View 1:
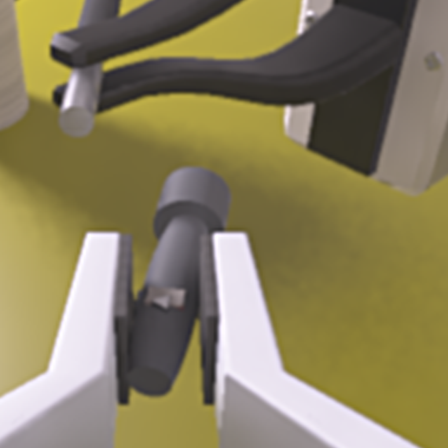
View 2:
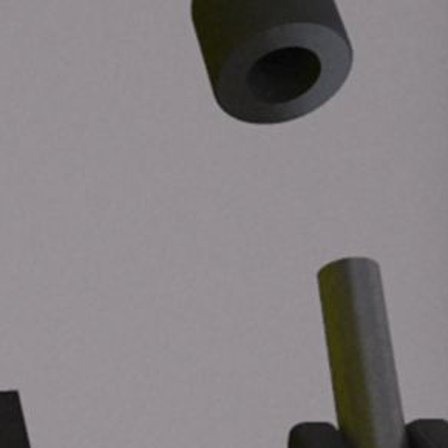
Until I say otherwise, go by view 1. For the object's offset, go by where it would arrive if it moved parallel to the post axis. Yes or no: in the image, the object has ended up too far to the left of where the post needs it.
No

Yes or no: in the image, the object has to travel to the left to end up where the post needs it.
Yes

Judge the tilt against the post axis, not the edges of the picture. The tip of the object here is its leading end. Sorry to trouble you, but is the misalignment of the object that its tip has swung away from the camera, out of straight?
No

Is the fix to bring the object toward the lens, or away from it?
Toward the lens, 8.2 mm.

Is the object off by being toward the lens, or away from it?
Away from the lens, 8.2 mm.

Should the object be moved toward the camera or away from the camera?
toward the camera

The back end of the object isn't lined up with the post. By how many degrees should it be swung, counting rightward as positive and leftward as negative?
+10°

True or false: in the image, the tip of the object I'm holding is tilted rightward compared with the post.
True
